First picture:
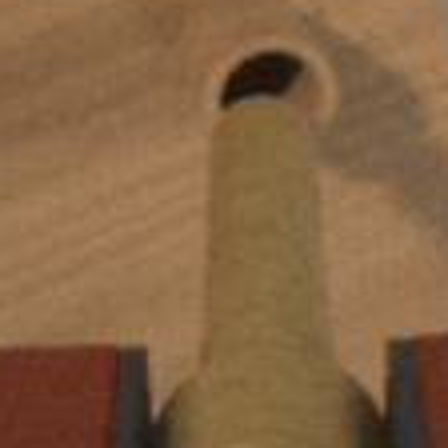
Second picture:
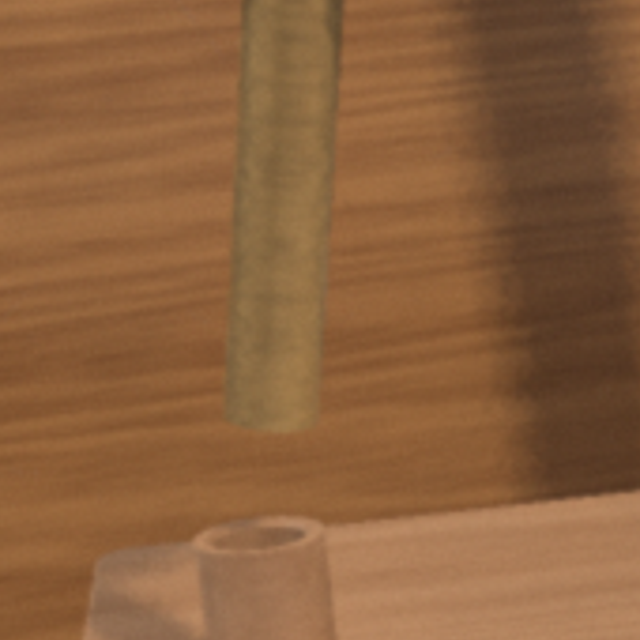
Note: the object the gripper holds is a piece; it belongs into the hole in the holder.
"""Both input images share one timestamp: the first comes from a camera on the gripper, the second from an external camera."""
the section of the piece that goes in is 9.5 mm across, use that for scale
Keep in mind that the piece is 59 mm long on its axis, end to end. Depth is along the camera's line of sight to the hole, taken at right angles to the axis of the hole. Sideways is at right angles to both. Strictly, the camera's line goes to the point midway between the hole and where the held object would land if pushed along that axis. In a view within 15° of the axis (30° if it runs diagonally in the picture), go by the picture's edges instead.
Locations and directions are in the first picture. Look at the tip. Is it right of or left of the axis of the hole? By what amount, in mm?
2.6 mm left

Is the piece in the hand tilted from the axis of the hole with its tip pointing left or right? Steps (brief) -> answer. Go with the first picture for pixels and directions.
Tip at [262, 145]
30 mm back along its center line: [266, 311]
If it were straight, that would be at [336, 305]
The difference has a component of 65.9 px left
At about 13.52 px/mm, that's 65.9 / 13.52 = 4.9 mm
Its tail end leans asin(4.9 / 30) = 9° that way, so its tip points right
Answer: right

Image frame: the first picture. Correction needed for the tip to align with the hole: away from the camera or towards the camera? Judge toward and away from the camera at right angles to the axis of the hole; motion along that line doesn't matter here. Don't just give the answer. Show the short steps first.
The first picture: tip at [262, 145], hole at [270, 100]
The second picture: tip at [271, 418], hole at [258, 535]
Let g be the gap along the axis, d the offset away from the first picture's camera, and s the offset to the right in the first picture
s ≈ -2.6 mm
In the first picture it looks 3.2 mm out along the axis: 0.41 g + 0.91 d + 0.02 s = 3.2
In the second picture it looks 11.4 mm out along the axis: 0.96 g + 0.27 d - 0.01 s = 11.4
Solving: g = 12.4 mm, d = -2.0 mm
Answer: away
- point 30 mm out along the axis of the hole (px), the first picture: [340, 237]
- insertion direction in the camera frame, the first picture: [-0.16, -0.49, 0.86]
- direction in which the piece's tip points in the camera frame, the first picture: [0.02, -0.51, 0.86]
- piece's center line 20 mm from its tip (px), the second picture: [281, 218]
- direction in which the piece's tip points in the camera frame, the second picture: [-0.09, 0.92, 0.37]
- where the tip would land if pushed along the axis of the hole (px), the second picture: [285, 537]
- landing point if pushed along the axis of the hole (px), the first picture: [238, 95]
